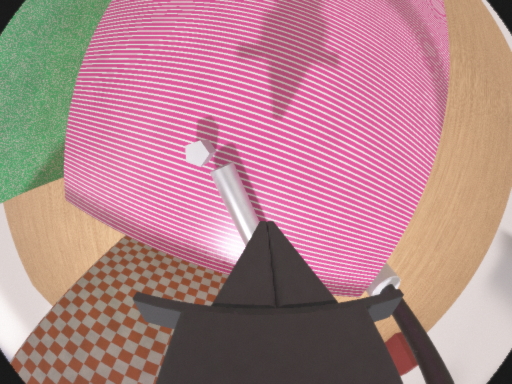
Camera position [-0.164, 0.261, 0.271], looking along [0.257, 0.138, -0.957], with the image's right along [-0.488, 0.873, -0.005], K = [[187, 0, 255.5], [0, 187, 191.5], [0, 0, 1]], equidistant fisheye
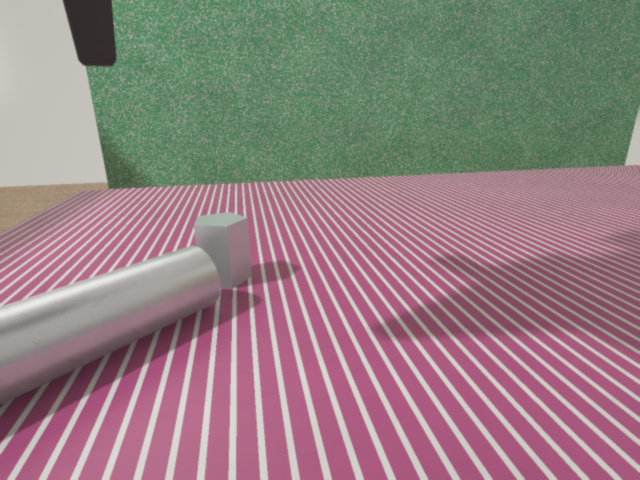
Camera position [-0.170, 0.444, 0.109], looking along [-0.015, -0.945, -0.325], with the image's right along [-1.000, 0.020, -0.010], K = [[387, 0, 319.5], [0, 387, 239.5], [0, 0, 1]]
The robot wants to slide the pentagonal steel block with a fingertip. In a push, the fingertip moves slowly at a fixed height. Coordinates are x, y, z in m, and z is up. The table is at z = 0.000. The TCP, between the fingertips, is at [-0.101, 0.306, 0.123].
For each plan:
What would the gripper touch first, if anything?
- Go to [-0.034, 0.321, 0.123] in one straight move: Nothing
